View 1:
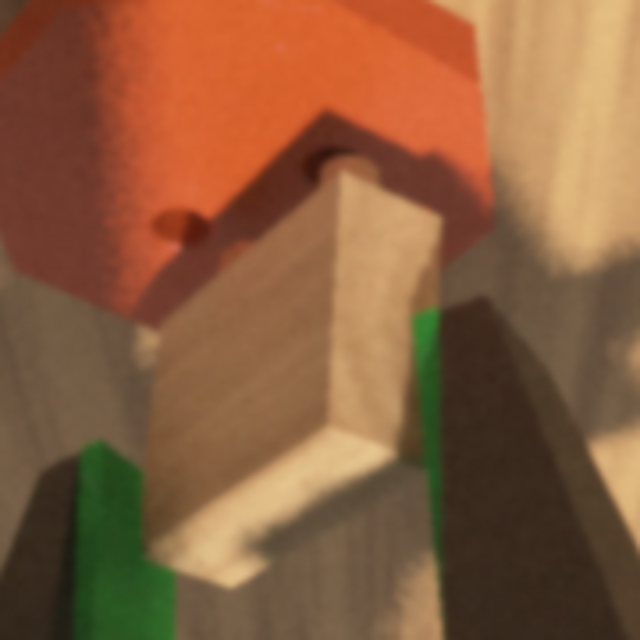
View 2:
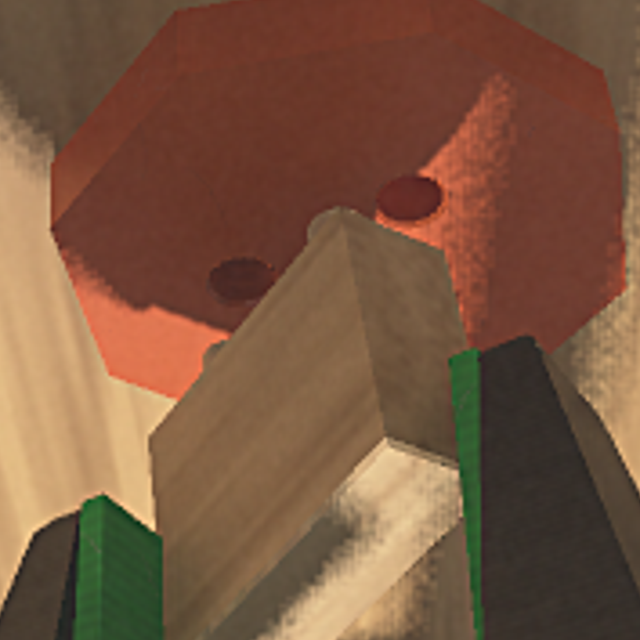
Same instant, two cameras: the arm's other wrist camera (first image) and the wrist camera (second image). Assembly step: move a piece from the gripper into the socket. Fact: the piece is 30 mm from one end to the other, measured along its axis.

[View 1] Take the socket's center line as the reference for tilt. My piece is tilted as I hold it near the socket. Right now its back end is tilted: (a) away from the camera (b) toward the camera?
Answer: a
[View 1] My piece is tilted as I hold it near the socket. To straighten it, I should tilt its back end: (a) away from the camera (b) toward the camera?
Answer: b
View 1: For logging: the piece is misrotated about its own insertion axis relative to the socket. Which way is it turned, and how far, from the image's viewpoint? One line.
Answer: counterclockwise 24.5 degrees
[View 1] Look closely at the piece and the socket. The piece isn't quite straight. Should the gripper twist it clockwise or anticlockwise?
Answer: clockwise
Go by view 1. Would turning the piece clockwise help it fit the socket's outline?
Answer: Yes.
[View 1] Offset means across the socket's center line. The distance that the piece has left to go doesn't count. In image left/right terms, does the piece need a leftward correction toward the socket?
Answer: Yes
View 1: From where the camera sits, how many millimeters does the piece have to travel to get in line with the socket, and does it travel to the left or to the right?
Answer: 4 mm, to the left
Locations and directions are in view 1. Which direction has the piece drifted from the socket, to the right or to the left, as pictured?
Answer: It has drifted to the right.
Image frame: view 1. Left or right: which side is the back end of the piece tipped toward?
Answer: Left
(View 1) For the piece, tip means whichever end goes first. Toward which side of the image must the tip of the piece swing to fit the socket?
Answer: Left
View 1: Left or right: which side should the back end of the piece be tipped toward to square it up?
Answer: Right
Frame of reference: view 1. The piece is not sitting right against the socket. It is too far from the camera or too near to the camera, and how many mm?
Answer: Too near to the camera, by 2 mm.
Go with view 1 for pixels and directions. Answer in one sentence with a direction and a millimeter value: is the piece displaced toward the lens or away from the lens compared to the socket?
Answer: It is displaced 2 mm toward the lens.
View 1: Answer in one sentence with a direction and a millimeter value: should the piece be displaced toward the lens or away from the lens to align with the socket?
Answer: It should be displaced 2 mm away from the lens.
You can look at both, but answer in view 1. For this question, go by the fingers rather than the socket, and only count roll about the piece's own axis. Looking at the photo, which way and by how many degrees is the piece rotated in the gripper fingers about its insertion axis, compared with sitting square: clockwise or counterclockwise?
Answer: counterclockwise, 24.7°
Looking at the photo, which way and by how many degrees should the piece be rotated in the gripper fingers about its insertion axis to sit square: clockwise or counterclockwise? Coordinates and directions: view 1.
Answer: clockwise, 24.7°
